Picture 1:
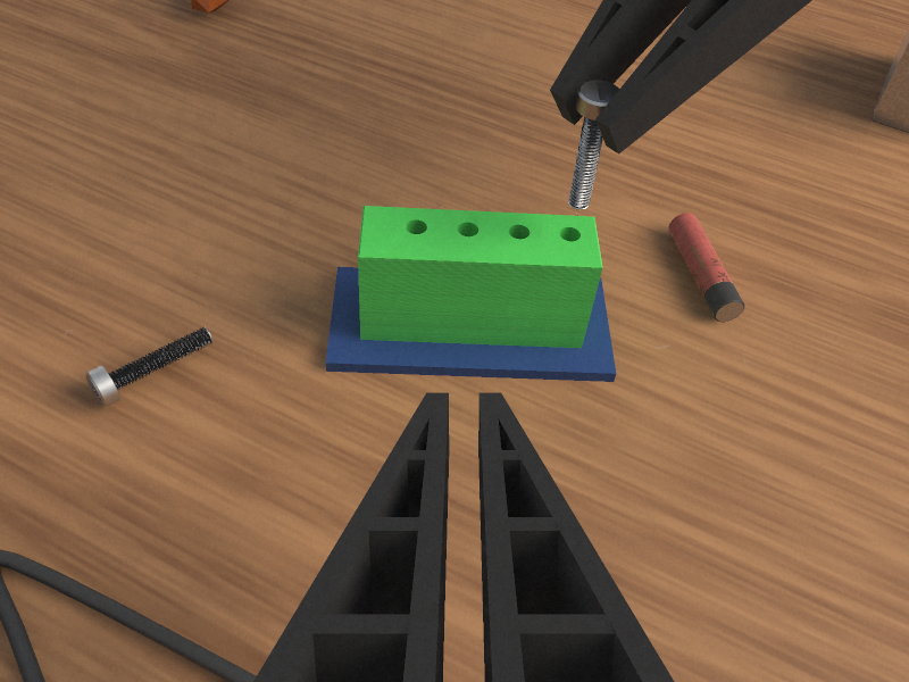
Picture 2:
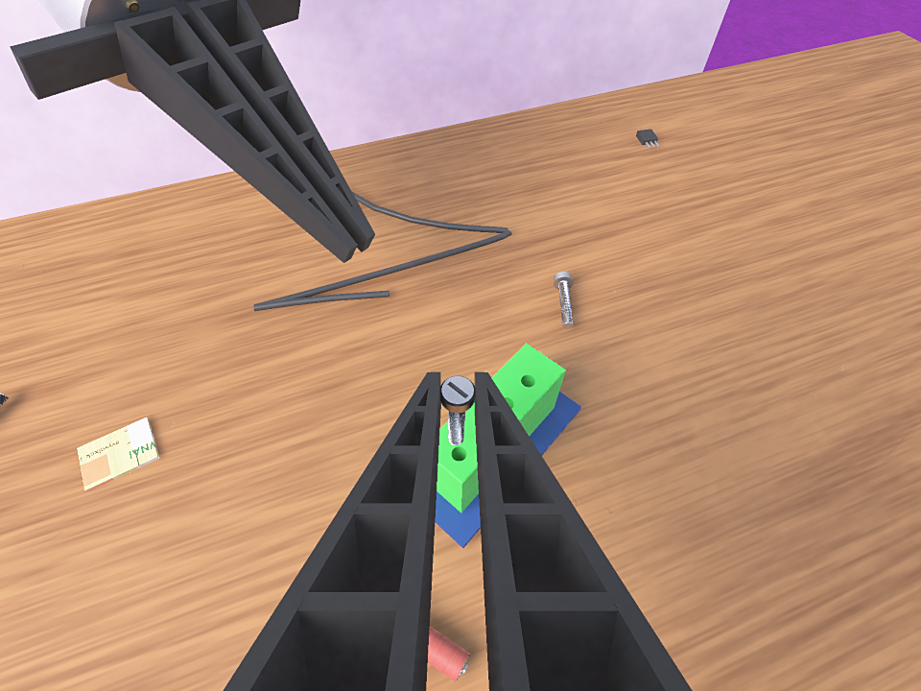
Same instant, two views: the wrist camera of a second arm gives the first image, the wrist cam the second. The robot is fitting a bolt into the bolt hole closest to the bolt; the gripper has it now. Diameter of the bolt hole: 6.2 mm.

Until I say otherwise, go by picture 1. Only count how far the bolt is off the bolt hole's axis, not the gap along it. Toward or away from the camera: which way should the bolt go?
Away from the camera

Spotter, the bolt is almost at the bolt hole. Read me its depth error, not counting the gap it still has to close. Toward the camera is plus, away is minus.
+1.1 mm

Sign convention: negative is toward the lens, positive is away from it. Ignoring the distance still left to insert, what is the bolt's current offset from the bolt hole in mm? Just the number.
-1.1
